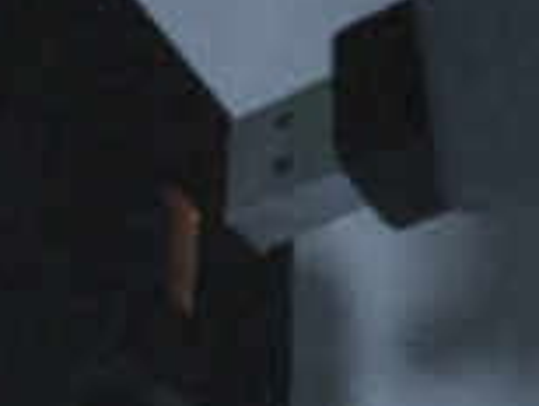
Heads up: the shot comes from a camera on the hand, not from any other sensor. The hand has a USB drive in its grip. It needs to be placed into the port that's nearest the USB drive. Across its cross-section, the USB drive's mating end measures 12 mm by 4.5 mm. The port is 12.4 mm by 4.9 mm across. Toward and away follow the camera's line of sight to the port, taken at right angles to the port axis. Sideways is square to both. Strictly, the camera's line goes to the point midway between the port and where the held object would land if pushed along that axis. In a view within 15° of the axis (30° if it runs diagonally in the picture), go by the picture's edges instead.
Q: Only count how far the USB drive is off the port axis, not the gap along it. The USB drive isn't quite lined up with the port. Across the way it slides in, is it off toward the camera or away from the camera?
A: toward

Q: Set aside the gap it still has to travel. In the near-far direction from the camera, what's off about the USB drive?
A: It's too near the camera.

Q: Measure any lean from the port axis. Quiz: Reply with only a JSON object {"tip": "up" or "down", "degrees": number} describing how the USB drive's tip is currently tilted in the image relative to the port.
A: {"tip": "down", "degrees": 3}

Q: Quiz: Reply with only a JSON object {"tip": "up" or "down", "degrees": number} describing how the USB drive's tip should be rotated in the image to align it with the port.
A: {"tip": "up", "degrees": 3}

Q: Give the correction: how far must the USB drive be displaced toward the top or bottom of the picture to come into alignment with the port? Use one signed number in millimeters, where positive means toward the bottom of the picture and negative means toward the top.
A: +3.0 mm

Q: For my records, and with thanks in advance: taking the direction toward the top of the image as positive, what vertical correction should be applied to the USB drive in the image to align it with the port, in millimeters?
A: -3.0 mm
